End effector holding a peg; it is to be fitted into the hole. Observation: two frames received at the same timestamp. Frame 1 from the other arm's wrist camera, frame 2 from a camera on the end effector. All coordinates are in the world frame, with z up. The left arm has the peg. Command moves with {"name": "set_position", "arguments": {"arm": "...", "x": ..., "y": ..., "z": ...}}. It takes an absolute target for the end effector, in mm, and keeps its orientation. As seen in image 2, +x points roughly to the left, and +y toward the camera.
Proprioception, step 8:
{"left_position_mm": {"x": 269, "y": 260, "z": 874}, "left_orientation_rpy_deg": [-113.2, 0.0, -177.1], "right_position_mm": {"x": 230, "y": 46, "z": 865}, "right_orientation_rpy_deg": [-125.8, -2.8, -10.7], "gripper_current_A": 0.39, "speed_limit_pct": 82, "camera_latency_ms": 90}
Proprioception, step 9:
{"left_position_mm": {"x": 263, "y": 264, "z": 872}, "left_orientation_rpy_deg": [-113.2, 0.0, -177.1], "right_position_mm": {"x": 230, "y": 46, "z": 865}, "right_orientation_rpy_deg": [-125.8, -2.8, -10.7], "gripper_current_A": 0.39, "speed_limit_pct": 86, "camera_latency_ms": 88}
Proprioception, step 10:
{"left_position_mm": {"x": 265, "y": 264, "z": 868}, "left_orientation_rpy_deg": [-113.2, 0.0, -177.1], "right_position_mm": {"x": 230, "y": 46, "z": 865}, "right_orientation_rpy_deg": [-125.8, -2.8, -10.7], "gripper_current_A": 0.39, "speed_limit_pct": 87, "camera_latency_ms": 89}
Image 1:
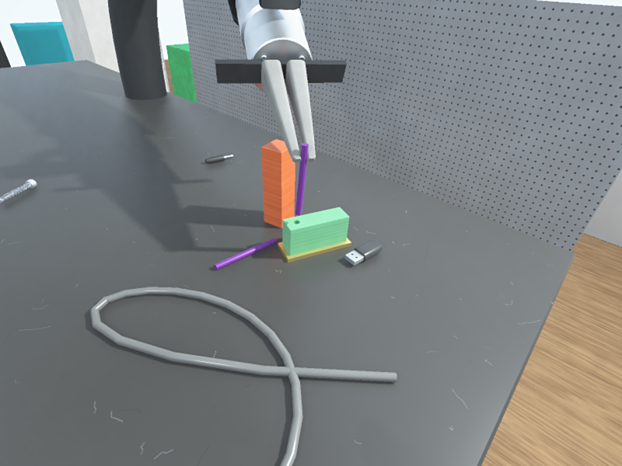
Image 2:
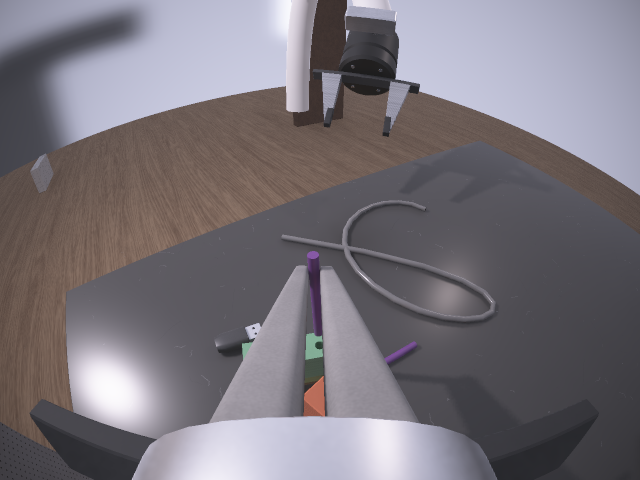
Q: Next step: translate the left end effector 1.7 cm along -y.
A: {"name": "set_position", "arguments": {"arm": "left", "x": 265, "y": 247, "z": 868}}
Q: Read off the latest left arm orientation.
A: [-113.2, 0.0, -177.1]
